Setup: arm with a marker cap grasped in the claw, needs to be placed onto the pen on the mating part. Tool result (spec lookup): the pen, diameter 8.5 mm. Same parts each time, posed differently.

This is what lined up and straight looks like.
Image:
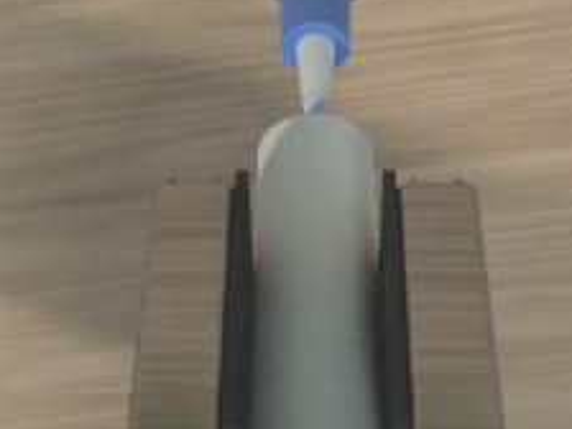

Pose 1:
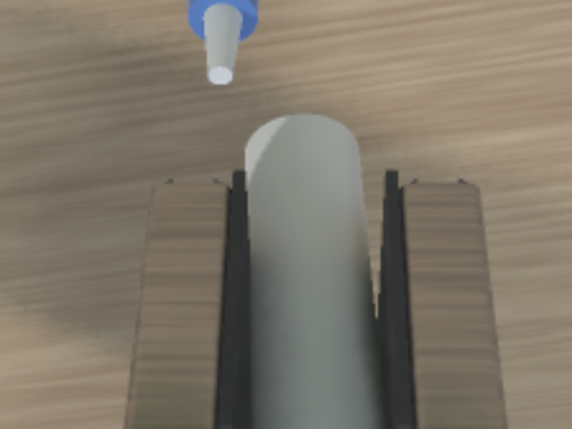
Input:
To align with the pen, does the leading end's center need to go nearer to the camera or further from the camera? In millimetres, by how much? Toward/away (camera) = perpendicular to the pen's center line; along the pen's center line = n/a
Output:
1.7 mm nearer
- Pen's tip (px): (220, 75)
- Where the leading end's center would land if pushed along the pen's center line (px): (300, 88)
